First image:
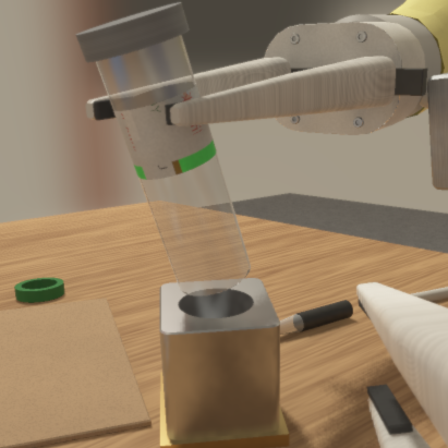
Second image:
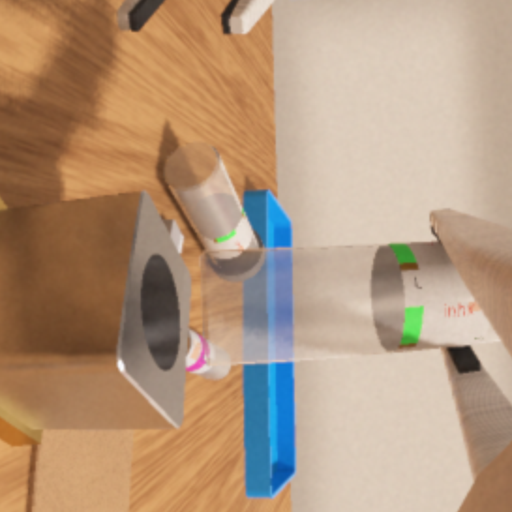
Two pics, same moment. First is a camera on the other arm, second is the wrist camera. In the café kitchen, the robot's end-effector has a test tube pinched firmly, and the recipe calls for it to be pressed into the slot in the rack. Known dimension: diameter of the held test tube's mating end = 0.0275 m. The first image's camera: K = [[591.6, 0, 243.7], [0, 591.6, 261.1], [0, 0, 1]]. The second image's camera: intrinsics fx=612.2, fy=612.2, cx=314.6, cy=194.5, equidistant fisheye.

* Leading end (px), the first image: [215, 277]
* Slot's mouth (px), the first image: [216, 302]
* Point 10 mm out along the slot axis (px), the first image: [215, 277]
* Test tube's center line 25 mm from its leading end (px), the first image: [195, 216]
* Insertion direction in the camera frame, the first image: [0.02, 0.94, 0.33]
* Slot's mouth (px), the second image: [162, 312]
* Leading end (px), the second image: [202, 308]
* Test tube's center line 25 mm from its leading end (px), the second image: [306, 303]
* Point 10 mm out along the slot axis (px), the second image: [201, 309]
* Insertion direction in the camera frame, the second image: [-0.99, 0.12, 0.06]
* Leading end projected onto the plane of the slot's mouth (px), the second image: [162, 311]
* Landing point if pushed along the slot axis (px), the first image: [216, 302]
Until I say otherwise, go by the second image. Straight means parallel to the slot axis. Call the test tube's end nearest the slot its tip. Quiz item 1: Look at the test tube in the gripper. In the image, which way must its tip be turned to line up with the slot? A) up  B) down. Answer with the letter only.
B
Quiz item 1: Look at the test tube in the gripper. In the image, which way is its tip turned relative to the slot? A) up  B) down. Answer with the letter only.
A
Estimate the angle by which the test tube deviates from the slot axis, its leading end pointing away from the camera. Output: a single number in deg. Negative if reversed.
-16
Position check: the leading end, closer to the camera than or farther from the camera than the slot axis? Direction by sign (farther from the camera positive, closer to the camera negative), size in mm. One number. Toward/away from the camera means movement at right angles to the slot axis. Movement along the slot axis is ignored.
0.0
